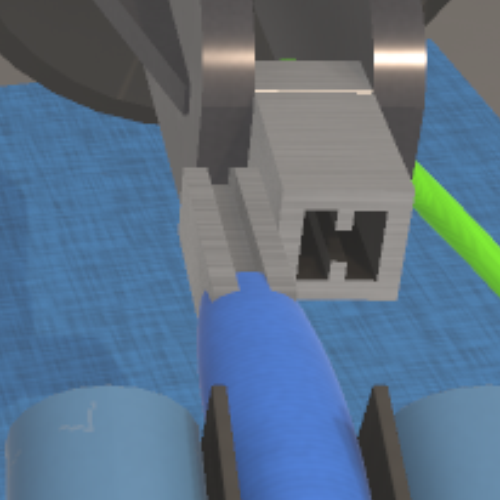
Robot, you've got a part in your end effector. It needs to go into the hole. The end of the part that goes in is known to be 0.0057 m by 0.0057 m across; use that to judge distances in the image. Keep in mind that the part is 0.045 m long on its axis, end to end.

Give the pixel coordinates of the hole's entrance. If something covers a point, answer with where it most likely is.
[341, 246]
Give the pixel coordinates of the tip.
[215, 194]
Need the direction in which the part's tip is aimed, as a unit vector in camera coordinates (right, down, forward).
[0.00, -0.53, 0.85]
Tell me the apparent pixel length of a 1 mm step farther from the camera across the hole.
10.6
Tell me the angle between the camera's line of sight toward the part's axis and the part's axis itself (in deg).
29
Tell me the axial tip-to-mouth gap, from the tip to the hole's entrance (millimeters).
0
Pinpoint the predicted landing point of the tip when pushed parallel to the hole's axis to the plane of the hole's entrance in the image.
[215, 192]
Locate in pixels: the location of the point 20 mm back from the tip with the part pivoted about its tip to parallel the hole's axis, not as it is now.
[248, 339]
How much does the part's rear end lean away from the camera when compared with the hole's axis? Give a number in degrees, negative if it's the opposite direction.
-1
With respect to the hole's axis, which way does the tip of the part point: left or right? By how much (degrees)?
1° left
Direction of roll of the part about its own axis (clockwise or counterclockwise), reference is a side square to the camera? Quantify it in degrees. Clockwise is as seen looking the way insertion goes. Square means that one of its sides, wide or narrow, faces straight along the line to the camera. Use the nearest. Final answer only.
18° clockwise
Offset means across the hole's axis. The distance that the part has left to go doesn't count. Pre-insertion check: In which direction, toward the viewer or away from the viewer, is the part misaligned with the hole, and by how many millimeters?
Toward the viewer, 8 mm
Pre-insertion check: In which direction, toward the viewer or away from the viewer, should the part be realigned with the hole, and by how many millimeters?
Away from the viewer, 8 mm
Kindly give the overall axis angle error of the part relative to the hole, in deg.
2
